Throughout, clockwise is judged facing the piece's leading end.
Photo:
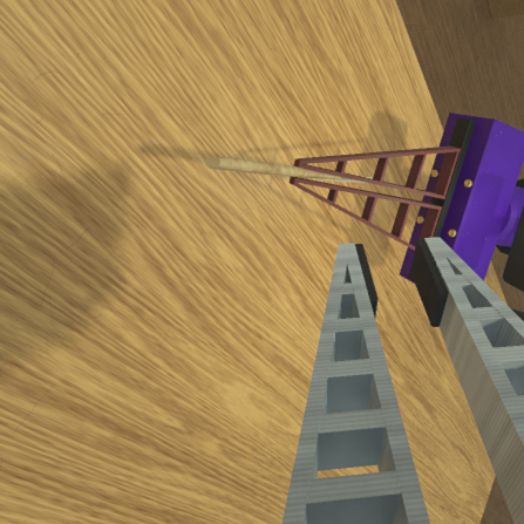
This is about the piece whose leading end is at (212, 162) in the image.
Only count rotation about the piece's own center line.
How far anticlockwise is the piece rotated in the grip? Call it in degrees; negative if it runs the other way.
+15.4
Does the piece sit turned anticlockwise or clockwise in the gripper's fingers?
anticlockwise
